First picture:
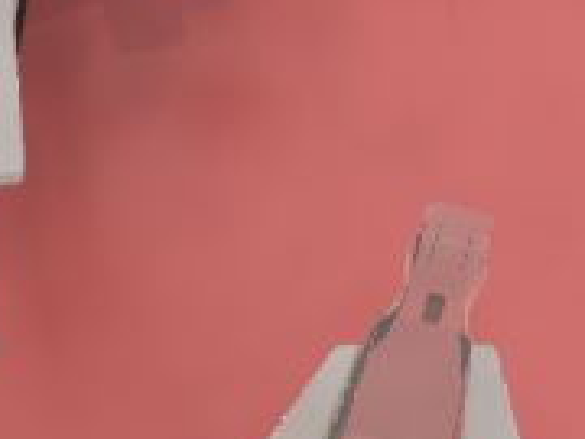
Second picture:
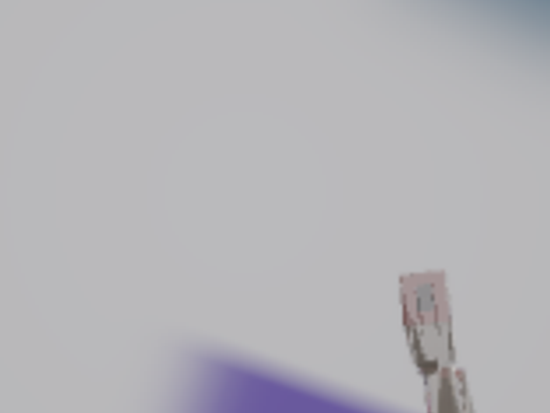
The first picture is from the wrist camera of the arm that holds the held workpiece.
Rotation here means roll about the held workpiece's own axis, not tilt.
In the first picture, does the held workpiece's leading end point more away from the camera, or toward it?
Away
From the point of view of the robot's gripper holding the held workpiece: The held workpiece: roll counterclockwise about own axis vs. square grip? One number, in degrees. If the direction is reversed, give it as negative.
-14
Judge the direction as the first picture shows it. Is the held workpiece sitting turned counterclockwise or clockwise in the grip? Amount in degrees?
14° clockwise
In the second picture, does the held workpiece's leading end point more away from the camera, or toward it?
Toward
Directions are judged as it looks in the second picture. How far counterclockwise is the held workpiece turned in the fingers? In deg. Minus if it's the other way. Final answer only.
14
